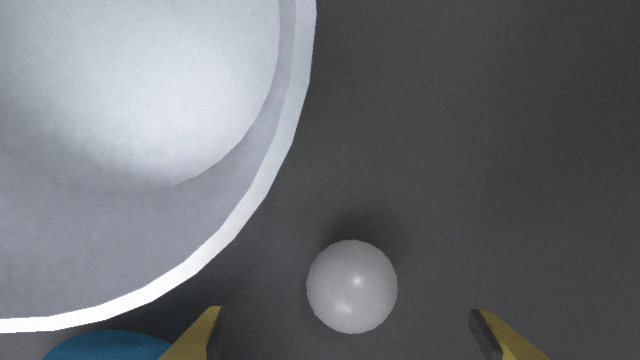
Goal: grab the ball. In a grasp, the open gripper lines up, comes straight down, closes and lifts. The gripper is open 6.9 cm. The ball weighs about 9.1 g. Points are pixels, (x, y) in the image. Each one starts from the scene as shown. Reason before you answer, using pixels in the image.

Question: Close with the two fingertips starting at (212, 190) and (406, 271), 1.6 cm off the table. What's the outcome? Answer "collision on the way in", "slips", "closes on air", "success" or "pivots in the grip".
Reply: Way in: a finger hits the pan at (166, 256).
Answer: collision on the way in

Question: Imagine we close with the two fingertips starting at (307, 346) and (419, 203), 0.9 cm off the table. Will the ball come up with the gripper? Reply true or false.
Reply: Way in: clear.
The fingers overlap it by 2.2 cm from their tips.
Width at the pads: 2.9 cm
Once gripped, the pads press on it head-on.
Weight: about 9.1 g
Center of mass: (351, 285), 0.4 cm horizontally from the middle of where it's gripped
The pads can hold that.
Answer: true

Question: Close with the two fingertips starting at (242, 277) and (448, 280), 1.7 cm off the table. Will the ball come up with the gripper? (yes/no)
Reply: Way in: clear.
The fingers overlap it by 1.4 cm from their tips.
Width at the pads: 2.9 cm
Once gripped, the pads press on it about 10° from head-on.
Weight: about 9.1 g
Center of mass: (351, 285), 0.3 cm horizontally from the middle of where it's gripped
The pads can hold that.
Answer: yes
